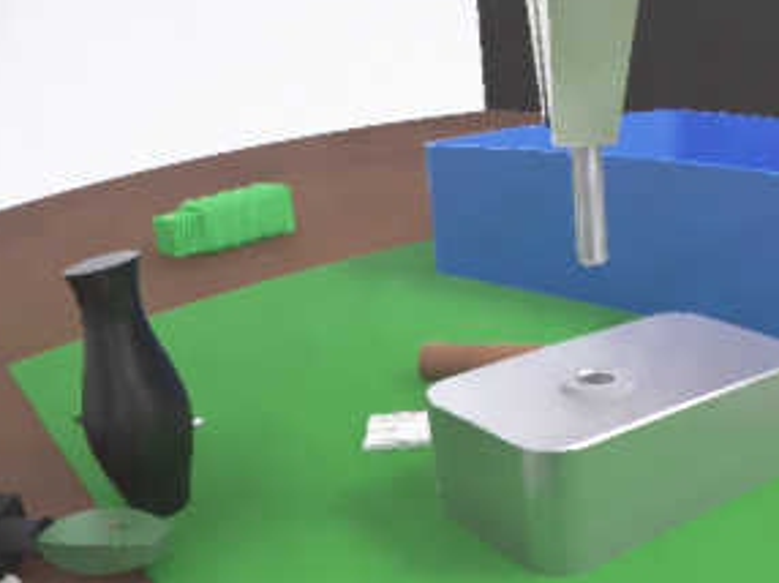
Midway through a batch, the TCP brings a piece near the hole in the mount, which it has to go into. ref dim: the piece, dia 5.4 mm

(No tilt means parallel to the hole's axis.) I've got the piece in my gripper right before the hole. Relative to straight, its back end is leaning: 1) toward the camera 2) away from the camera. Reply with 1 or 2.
2
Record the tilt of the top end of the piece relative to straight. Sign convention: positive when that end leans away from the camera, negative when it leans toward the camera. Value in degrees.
9°
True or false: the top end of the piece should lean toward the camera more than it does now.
True
